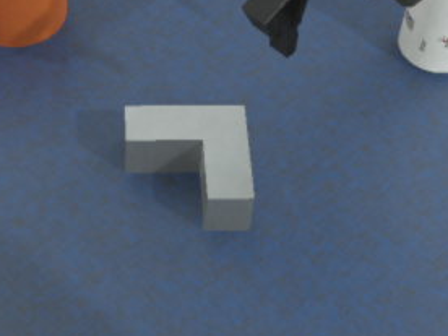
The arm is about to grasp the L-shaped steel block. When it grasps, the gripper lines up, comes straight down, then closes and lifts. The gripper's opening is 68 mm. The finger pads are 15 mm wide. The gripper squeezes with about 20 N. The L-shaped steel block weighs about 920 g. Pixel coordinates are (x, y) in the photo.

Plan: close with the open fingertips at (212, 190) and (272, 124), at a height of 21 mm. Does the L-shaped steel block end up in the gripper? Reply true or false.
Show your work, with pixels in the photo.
Way in: a finger hits the L-shaped steel block at (205, 174).
Answer: false
